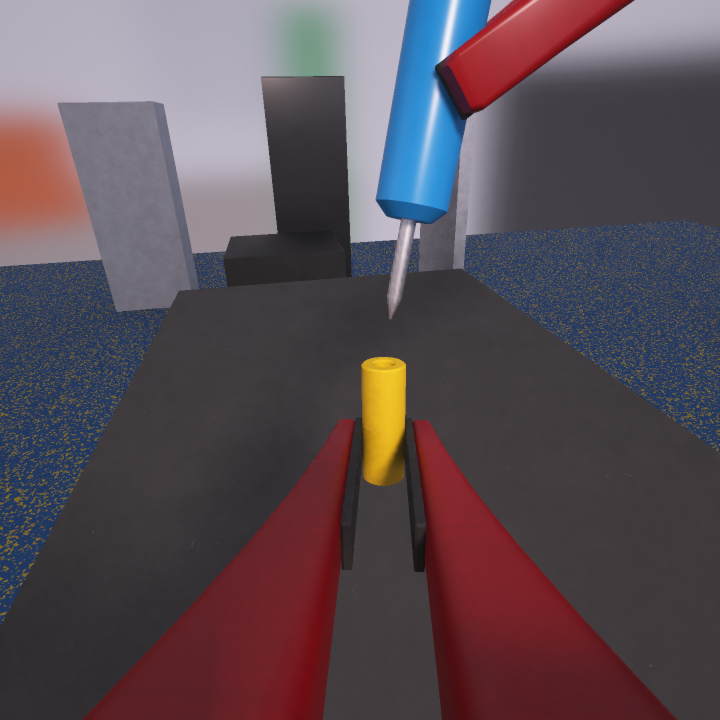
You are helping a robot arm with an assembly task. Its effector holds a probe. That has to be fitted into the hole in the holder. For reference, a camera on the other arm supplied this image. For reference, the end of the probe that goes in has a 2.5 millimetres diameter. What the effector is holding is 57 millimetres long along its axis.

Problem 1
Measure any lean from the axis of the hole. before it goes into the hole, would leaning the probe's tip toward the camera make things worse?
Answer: yes
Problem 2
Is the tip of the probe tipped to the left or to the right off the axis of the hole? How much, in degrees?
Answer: left, 10°
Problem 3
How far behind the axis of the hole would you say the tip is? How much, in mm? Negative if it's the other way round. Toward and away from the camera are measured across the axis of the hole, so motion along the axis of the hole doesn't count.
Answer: -9
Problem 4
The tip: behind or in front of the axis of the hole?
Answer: in front
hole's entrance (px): (383, 363)
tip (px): (390, 319)
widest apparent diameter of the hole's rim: 21 px
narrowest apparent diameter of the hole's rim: 7 px
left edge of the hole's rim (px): (373, 363)
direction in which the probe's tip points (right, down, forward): [-0.17, 0.96, 0.24]
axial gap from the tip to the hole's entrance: 11 mm
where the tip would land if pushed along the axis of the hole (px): (389, 379)
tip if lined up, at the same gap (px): (383, 308)
